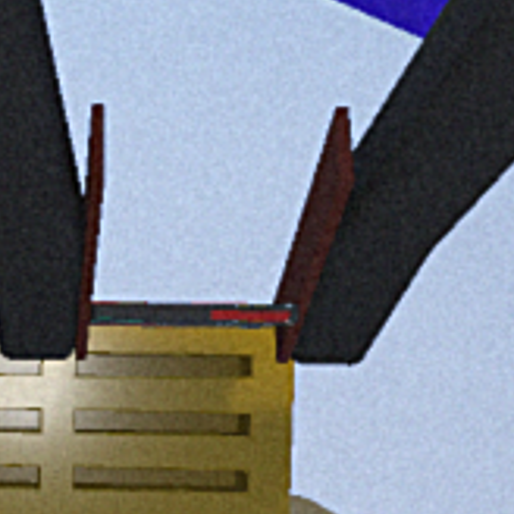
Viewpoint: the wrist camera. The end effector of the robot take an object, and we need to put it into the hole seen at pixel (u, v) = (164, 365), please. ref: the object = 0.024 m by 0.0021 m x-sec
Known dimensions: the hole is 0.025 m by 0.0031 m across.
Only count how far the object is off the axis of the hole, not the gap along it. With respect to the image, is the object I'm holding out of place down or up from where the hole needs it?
up
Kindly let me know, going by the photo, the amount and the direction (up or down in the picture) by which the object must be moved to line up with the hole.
Down, 6.3 mm
